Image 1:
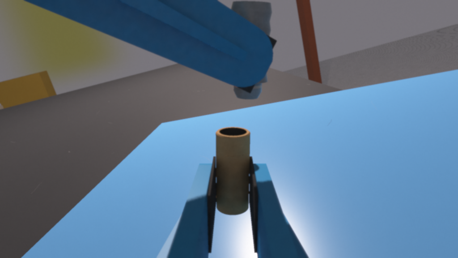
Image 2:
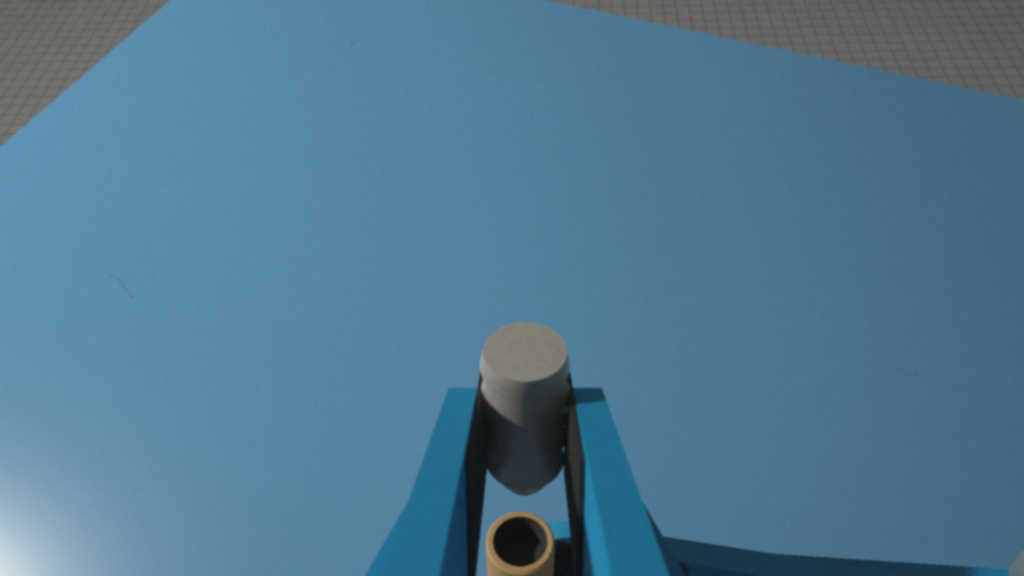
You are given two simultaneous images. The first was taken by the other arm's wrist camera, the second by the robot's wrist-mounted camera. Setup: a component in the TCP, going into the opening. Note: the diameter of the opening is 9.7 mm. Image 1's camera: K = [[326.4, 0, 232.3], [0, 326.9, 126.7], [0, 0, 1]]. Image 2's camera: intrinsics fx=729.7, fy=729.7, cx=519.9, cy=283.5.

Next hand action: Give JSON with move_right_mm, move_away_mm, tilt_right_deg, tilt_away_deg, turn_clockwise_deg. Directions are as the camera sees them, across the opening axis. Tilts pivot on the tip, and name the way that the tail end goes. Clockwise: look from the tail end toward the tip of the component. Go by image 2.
{"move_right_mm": -0.8, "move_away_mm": -4.7, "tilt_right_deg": 0, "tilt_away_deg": -2, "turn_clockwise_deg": 0}
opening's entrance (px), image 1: (233, 131)
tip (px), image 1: (247, 97)
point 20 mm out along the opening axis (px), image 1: (233, 74)
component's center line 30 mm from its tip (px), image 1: (251, 3)
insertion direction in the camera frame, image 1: [-0.01, 0.96, 0.30]
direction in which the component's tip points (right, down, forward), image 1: [-0.03, 0.96, 0.29]
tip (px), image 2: (524, 477)
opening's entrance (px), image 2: (520, 540)
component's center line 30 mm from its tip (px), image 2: (524, 351)
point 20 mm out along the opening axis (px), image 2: (519, 474)
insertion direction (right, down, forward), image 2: [0.00, 0.76, 0.65]
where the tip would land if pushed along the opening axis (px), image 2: (524, 516)
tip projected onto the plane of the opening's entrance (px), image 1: (246, 131)
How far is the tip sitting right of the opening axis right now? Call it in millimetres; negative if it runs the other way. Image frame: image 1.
+5
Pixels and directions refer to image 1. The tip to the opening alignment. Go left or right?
left
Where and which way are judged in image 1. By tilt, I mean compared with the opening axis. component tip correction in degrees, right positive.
2
